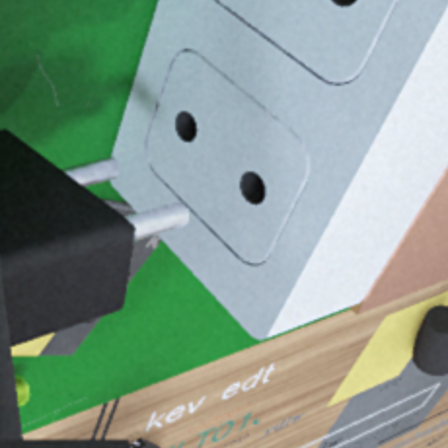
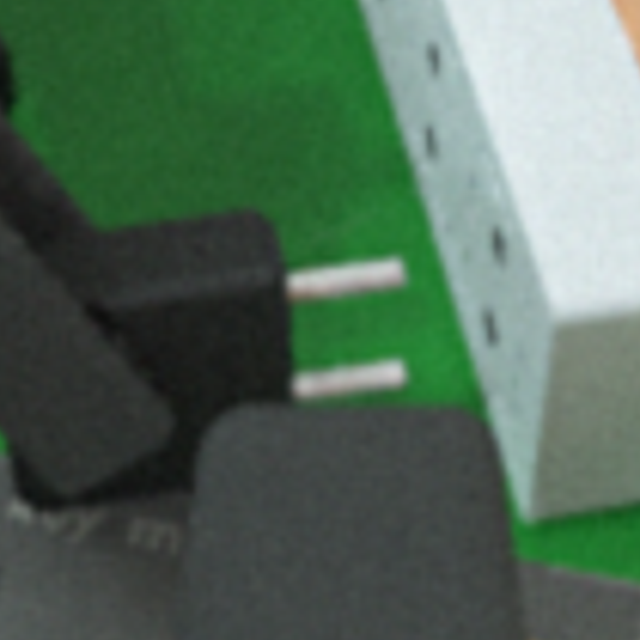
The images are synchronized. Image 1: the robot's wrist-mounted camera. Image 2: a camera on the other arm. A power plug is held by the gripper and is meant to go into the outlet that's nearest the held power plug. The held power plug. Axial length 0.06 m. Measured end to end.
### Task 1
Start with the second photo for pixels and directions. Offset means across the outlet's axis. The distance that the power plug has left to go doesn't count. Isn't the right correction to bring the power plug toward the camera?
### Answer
No
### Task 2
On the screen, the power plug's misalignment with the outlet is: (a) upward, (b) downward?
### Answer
(b) downward
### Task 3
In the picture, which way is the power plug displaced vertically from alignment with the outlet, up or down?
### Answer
Down
